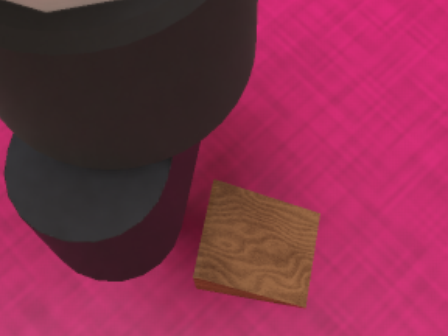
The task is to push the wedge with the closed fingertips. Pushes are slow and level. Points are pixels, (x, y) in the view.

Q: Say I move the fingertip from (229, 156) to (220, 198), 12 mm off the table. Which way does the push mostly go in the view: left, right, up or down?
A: down

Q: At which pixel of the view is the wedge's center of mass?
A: (245, 243)

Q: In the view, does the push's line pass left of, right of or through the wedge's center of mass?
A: Left of it

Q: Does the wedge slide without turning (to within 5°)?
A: No
